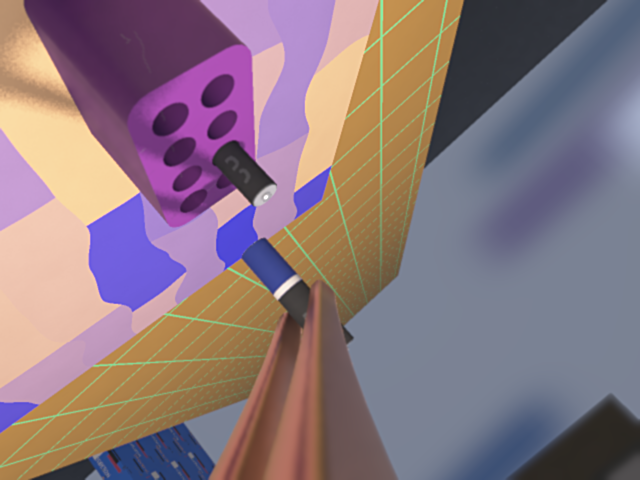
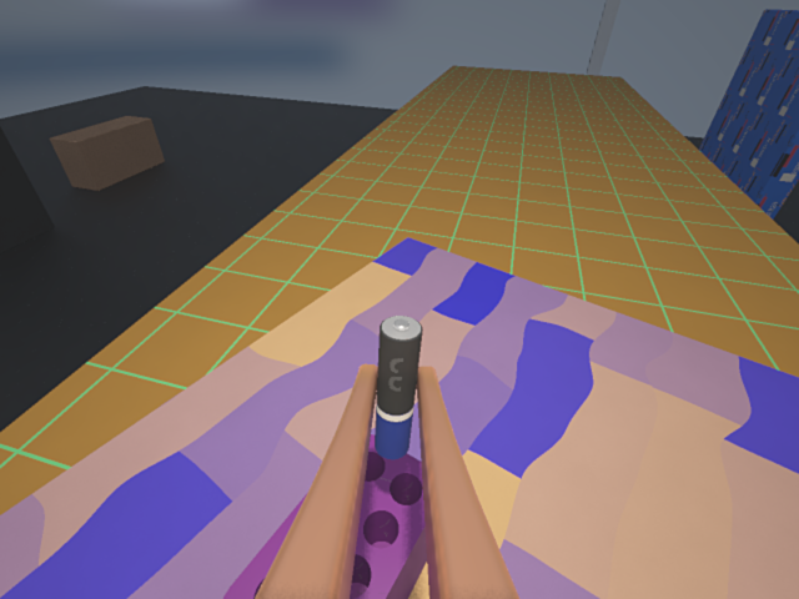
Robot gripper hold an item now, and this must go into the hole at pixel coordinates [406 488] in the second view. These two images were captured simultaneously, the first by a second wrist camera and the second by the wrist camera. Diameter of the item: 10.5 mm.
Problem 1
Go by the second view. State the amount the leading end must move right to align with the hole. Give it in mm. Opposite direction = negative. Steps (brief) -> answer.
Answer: Leading end at [391, 445], hole at [406, 488]
Gap along the axis ≈ 27.9 mm
Pushed straight in, it lands at [390, 492]
Its miss has a component of 15.3 px left
Scale that way ≈ 2.92 px/mm
Offset = 15.3 / 2.92 = 5.2 mm
So: +5.2
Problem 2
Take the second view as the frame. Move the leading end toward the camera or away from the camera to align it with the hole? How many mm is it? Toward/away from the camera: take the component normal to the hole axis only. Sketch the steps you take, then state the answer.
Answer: The second view: leading end at [391, 445], hole at [406, 488]
The first view: leading end at [253, 247], hole at [193, 201]
Let g be the gap along the axis, d the offset away from the second view's camera, and s the offset to the right in the second view
s ≈ -5.2 mm
In the second view it looks 11.4 mm out along the axis: 0.46 g + 0.89 d + 0.03 s = 11.4
In the first view it looks 23.7 mm out along the axis: 0.9 g + 0.42 d + 0.13 s = 23.7
Solving: g = 27.7 mm, d = -1.3 mm
So: Away, 1.3 mm
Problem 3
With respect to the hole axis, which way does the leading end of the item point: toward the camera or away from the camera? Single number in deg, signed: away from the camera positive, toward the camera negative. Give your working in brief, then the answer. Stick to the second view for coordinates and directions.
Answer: Leading end at [391, 445]
30 mm back along its center line: [397, 370]
If it were straight, that would be at [393, 377]
The difference has a component of 7.4 px away from the camera
At about 2.93 px/mm, that's 7.4 / 2.93 = 2.5 mm
Its rear end leans asin(2.5 / 30) = 5° that way, so its leading end points toward the camera
So: -5
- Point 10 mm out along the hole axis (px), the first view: [211, 221]
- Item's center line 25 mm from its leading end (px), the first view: [303, 304]
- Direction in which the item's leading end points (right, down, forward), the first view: [-0.66, -0.73, 0.15]
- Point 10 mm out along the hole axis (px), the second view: [407, 473]
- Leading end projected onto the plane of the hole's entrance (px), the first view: [201, 189]
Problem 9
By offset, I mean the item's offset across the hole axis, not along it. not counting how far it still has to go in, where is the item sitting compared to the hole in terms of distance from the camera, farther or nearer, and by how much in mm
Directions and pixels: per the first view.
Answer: nearer, 2.9 mm
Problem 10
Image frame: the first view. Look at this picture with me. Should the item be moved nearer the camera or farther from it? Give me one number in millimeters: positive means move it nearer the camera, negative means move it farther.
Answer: -2.9 mm
